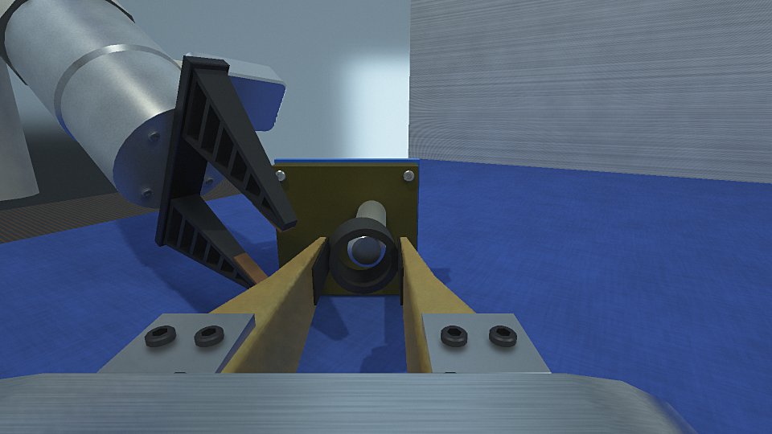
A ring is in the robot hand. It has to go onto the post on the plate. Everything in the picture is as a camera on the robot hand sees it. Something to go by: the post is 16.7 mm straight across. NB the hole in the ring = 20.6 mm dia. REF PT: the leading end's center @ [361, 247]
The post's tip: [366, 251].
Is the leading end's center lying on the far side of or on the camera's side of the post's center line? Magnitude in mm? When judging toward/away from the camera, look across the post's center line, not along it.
Camera's side, 2.0 mm

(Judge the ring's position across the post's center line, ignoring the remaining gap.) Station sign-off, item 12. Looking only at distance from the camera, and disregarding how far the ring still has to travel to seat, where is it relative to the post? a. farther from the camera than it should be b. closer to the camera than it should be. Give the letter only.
b

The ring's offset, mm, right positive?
-2.3 mm

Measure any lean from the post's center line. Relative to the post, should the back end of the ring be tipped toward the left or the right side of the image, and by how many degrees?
Toward the left side, 8 degrees
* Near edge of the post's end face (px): [368, 237]
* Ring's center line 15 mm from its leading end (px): [364, 261]
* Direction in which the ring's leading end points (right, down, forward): [-0.14, -0.28, 0.95]
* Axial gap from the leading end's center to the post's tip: 2.0 mm
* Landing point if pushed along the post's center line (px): [361, 245]
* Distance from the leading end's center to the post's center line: 3.0 mm
